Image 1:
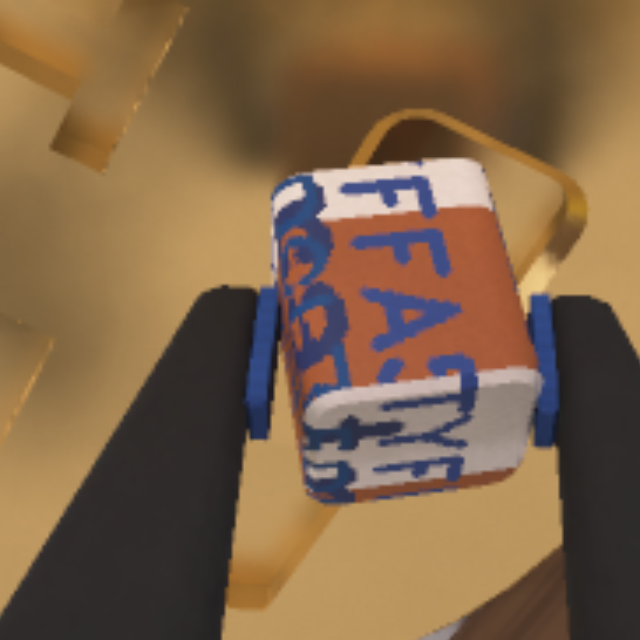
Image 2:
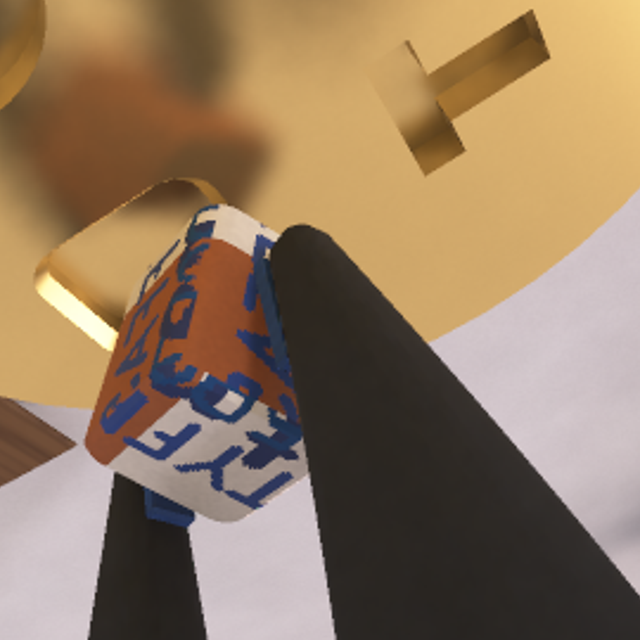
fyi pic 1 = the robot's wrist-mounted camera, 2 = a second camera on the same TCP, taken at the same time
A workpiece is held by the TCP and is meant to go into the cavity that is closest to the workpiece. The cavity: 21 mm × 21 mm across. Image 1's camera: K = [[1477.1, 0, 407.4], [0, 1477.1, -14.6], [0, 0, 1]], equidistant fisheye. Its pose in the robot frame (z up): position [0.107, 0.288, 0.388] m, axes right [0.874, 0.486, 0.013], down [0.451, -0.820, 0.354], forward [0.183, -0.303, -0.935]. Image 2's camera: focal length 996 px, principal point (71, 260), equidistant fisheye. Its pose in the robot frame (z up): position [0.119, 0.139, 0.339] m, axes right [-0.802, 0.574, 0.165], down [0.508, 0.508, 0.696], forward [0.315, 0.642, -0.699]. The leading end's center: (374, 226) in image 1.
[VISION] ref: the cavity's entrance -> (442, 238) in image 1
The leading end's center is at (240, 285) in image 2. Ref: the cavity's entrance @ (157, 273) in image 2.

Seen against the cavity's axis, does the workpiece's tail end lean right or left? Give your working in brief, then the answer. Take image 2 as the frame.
Leading end at (240, 285)
20 mm back along its center line: (210, 421)
If it were straight, that would be at (293, 424)
The difference has a component of 77.0 px left
At about 9.78 px/mm, that's 77.0 / 9.78 = 7.9 mm
Its tail end leans asin(7.9 / 20) = 23° that way, so its leading end points right
Final answer: Left
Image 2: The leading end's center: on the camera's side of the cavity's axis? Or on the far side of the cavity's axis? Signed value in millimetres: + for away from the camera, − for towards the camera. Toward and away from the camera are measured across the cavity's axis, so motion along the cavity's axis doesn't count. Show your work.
Image 2: leading end at (240, 285), cavity at (157, 273)
Image 1: leading end at (374, 226), cavity at (442, 238)
Let g be the gap along the axis, d the offset away from image 2's camera, and s the offset to the right in image 2
s ≈ 8.8 mm
In image 2 it looks 4.3 mm out along the axis: 0.74 g + 0.67 d - 0.03 s = 4.3
In image 1 it looks -1.6 mm out along the axis: 0.51 g - 0.55 d - 0.66 s = -1.6
Solving: g = 7.1 mm, d = -1.1 mm
Final answer: -1.1
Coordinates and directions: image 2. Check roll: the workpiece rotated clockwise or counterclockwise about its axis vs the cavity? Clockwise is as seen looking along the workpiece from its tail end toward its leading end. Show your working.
Across its leading end, its midline runs from (173, 246) to (304, 323)
Matched to the cavity, that would run from (200, 229) to (276, 337)
So it's rolled about 28° counterclockwise
Final answer: Counterclockwise
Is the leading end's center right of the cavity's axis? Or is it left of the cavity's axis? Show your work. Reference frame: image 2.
Leading end at (240, 285), cavity at (157, 273)
Gap along the axis ≈ 7.1 mm
Pushed straight in, it lands at (223, 243)
Its miss has a component of 73.0 px right
Scale that way ≈ 8.29 px/mm
Offset = 73.0 / 8.29 = 8.8 mm
Final answer: Right
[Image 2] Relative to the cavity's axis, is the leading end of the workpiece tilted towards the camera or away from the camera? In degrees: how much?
9° away
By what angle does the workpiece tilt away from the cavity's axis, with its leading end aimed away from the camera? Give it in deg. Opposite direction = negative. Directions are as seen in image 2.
9
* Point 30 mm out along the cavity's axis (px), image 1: (454, 417)
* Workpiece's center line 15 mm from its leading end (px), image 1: (402, 356)
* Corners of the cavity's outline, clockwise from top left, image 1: (402, 112), (584, 201), (479, 352), (304, 272)
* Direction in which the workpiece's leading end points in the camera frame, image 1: [-0.18, -0.68, 0.71]
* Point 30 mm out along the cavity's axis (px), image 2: (221, 480)
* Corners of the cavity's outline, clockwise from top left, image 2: (36, 274), (185, 179), (268, 273), (132, 353)
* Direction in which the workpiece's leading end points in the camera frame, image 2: [0.26, -0.67, 0.69]
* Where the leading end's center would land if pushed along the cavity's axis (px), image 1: (374, 190)
